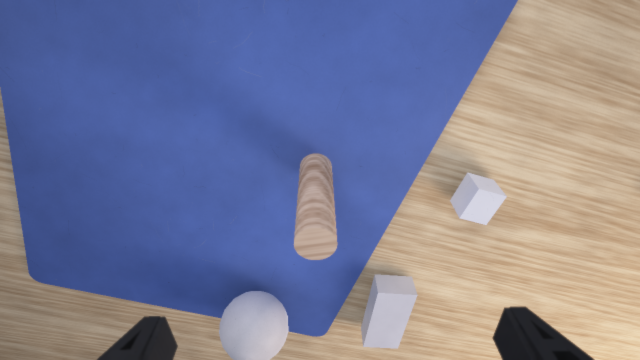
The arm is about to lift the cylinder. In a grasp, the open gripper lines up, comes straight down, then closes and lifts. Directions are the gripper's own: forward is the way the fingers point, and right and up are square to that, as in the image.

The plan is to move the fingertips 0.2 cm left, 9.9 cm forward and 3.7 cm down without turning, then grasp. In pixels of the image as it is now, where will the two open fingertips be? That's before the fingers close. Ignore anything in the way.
[240, 222] and [408, 217]

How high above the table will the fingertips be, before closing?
6.4 cm

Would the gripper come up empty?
No.
